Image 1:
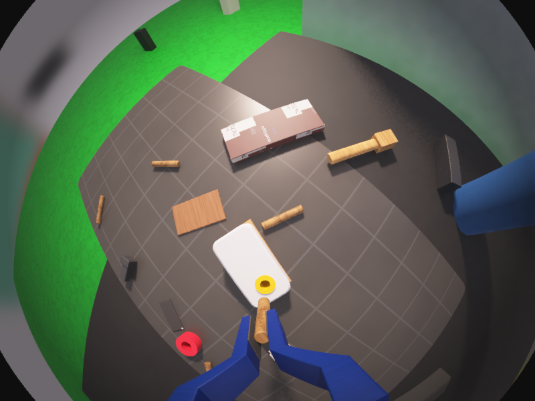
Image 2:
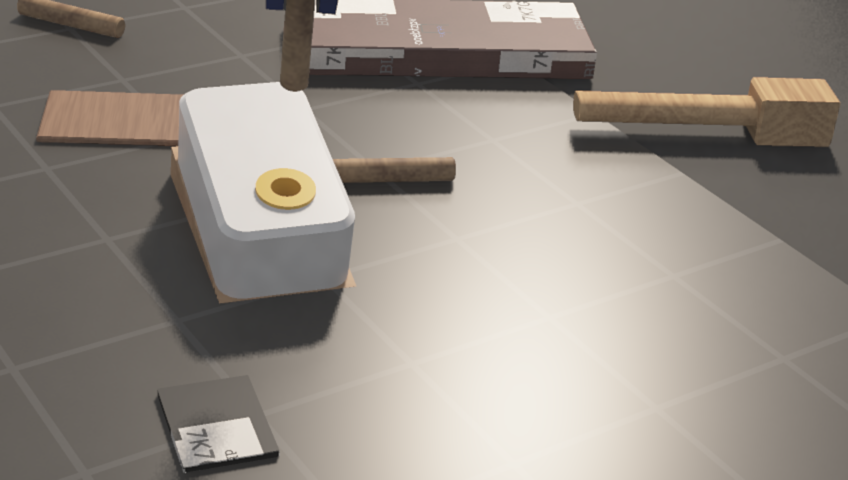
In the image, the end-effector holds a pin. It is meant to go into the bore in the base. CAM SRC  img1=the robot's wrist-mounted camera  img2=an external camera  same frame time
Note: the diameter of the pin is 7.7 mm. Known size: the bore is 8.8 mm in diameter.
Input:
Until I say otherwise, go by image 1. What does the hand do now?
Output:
It's lined up and straight, so guide it straight in.
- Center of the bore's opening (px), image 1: (265, 284)
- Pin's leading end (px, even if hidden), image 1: (264, 301)
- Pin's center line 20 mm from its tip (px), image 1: (263, 315)
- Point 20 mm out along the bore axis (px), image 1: (264, 293)
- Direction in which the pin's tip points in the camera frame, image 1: [0.00, 0.10, 1.00]
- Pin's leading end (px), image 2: (293, 84)
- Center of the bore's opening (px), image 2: (285, 186)
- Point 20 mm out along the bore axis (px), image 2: (290, 131)
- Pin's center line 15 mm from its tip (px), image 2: (297, 38)
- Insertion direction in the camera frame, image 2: [-0.12, 0.75, 0.65]
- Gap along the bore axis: 35 mm
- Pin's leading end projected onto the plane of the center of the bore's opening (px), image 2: (285, 186)
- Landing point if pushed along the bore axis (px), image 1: (264, 284)
